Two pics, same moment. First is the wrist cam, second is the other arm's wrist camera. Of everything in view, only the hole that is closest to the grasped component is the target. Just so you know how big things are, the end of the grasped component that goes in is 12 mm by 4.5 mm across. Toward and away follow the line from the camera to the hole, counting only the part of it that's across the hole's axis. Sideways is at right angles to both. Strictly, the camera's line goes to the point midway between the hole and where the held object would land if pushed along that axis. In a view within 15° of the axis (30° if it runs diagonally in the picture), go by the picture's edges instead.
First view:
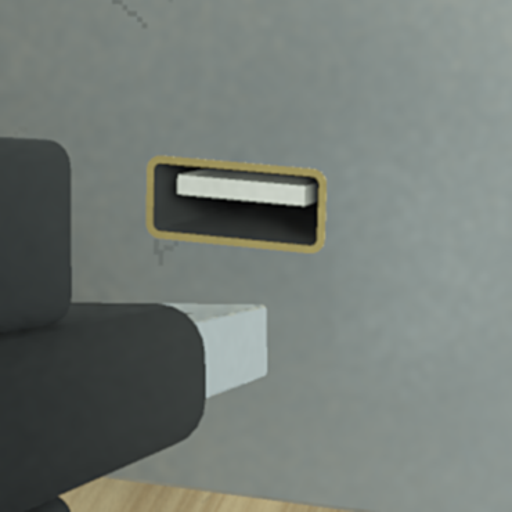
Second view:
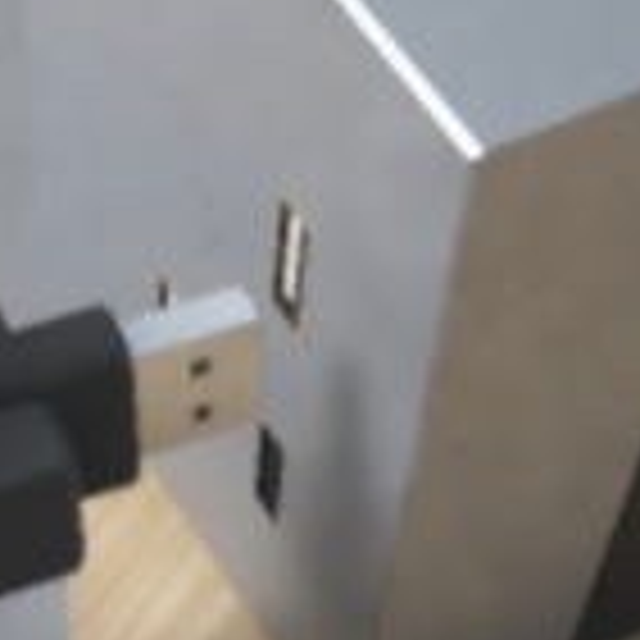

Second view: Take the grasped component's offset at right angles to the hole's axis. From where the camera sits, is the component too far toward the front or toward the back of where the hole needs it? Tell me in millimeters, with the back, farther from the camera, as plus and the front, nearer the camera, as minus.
-5 mm
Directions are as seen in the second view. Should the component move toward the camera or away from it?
away
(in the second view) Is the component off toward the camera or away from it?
toward
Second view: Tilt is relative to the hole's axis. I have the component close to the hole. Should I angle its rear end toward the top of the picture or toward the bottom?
Bottom
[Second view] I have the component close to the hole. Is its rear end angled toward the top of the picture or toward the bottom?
Top
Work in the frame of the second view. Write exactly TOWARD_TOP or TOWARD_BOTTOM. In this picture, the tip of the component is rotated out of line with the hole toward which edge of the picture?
TOWARD_BOTTOM
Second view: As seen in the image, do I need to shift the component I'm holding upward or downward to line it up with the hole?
upward
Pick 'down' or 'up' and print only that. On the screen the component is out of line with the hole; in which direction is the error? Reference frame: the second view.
down
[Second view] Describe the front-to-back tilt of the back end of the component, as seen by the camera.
Leaning away from the camera
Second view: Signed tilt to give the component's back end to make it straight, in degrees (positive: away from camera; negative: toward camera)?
-5°
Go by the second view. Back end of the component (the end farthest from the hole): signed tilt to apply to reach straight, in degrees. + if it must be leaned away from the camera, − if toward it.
-5°
